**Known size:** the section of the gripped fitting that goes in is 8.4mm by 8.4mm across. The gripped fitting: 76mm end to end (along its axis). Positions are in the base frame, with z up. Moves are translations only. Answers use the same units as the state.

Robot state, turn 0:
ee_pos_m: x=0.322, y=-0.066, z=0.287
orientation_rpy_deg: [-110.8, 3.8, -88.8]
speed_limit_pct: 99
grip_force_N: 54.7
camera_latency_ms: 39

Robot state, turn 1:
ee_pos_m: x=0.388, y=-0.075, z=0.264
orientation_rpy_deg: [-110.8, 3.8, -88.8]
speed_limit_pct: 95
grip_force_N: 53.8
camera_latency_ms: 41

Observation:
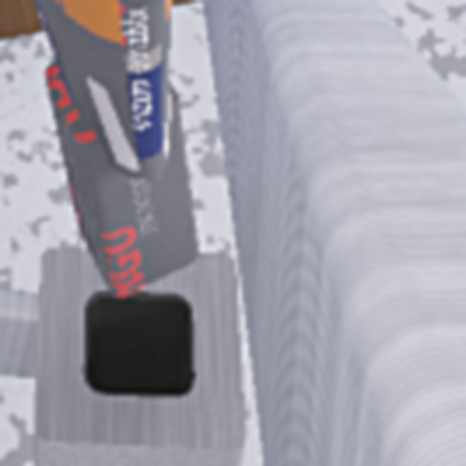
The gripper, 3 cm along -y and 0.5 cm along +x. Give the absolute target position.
x=0.393, y=-0.105, z=0.264
